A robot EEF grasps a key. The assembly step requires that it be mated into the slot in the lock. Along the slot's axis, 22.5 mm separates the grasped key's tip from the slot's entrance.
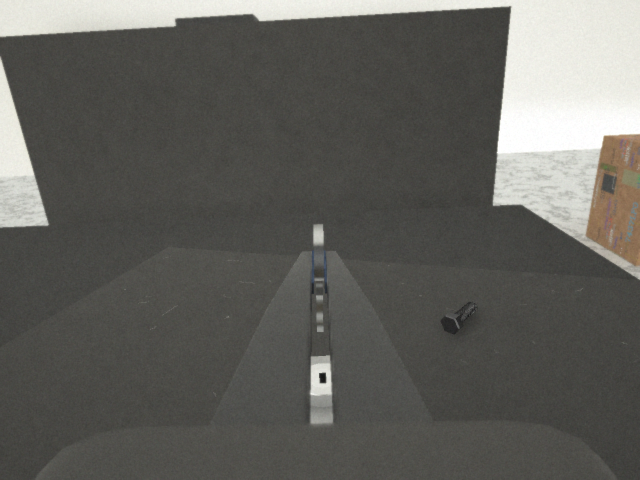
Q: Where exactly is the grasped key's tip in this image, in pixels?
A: [320, 330]

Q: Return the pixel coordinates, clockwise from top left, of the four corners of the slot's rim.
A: [318, 373], [325, 372], [326, 383], [319, 383]

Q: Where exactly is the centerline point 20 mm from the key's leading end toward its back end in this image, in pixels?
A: [319, 288]

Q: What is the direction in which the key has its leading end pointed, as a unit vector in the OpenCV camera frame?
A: [0.02, 0.94, 0.34]

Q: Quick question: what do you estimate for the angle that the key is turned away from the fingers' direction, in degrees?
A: 90

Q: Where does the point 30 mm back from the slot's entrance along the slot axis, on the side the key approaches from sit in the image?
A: [319, 319]

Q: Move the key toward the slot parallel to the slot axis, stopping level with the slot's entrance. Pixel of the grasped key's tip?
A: [322, 373]

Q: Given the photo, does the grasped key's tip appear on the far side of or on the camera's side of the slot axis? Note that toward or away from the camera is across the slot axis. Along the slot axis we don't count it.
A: far side

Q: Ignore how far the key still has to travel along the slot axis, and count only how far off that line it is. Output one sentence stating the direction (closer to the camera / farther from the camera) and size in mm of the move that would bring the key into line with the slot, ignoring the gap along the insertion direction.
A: Move it 3.2 mm closer to the camera.

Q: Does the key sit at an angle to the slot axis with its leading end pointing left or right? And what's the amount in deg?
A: 2° left

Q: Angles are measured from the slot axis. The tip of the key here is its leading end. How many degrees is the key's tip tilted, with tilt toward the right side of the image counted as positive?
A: -2°

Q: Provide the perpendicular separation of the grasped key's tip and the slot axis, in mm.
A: 3.2
